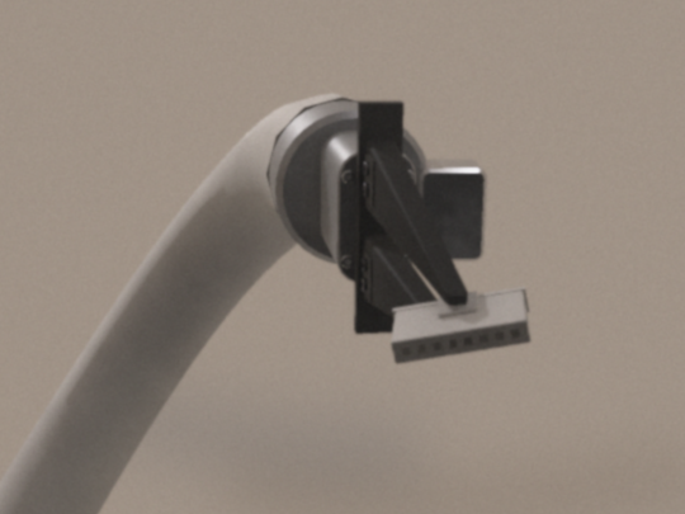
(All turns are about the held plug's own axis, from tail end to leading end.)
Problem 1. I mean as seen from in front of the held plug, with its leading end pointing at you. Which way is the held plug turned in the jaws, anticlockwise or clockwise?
Anticlockwise
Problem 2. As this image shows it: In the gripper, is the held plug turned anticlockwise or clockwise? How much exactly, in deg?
Anticlockwise, 13°
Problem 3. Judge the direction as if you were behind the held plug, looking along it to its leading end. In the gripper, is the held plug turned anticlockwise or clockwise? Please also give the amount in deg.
Clockwise, 13°
